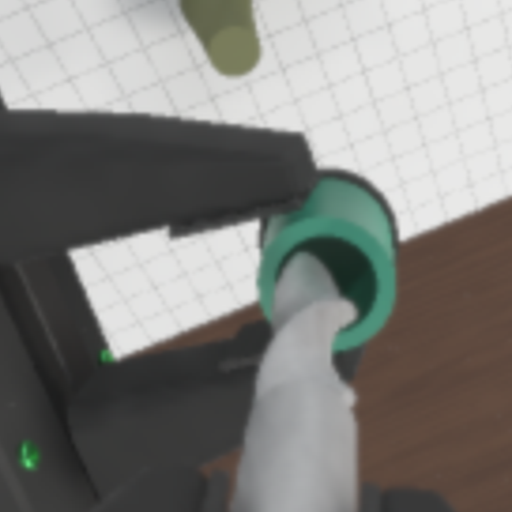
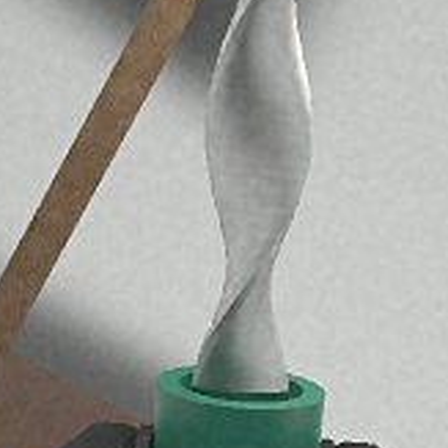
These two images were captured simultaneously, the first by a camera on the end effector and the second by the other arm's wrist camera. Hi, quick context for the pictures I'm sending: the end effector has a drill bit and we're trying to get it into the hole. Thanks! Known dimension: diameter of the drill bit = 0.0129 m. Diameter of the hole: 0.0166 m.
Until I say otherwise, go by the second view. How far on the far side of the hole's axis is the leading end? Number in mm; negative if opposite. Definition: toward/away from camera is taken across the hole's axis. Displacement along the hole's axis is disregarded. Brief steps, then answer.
The second view: leading end at (240, 386), hole at (242, 385)
The first view: leading end at (316, 288), hole at (326, 286)
Let g be the gap along the axis, d the offset away from the second view's camera, and s the offset to the right in the second view
s ≈ -0.2 mm
In the second view it looks -0.2 mm out along the axis: 0.97 g + 0.25 d = -0.2
In the first view it looks -1.6 mm across the axis (right is positive): 0.94 d + 0.35 s = -1.6
Solving: g = 0.2 mm, d = -1.6 mm
Answer: -1.6
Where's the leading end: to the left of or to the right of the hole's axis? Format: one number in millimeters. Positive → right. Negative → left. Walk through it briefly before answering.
Leading end at (240, 386), hole at (242, 385)
Gap along the axis ≈ 0.2 mm
Pushed straight in, it lands at (240, 388)
Its miss has a component of 1.5 px left
Scale that way ≈ 7.61 px/mm
Offset = 1.5 / 7.61 = 0.2 mm
Answer: -0.2
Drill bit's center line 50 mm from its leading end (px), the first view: (303, 416)
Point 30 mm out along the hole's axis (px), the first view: (322, 354)
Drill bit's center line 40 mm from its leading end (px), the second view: (265, 49)
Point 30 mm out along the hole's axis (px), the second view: (260, 144)
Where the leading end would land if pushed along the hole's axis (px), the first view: (316, 287)
